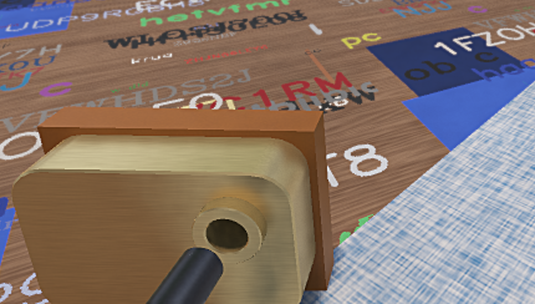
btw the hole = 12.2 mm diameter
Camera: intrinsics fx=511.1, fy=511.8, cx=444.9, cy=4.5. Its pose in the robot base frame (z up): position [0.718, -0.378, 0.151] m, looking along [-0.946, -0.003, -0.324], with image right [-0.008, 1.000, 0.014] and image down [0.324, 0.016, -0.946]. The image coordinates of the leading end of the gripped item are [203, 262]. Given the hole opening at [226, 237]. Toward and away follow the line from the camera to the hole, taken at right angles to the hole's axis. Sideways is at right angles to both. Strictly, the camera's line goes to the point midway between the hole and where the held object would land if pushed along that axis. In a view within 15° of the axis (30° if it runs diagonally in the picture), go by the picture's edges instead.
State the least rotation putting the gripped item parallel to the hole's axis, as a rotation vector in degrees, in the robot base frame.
[0, 0, 5]
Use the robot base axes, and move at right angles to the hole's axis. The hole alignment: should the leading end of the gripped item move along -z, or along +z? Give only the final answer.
-z
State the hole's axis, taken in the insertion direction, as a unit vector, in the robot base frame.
[-1.00, 0.00, 0.00]
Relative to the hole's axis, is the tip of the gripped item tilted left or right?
Right
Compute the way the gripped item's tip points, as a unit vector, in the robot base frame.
[-1.00, 0.08, -0.01]
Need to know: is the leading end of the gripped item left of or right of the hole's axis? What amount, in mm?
2.0 mm left
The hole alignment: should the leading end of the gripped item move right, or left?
Right
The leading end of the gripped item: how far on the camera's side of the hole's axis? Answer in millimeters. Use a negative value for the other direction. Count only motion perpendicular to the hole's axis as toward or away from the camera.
3.5
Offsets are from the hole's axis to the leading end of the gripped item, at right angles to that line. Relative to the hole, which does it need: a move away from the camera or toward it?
away
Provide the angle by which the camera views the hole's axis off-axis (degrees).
48
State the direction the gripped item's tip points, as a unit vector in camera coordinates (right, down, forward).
[0.09, -0.32, 0.94]
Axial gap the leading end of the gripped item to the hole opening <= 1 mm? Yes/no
No
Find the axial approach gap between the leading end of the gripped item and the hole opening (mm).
13.3
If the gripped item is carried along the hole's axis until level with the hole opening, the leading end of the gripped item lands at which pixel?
[224, 225]
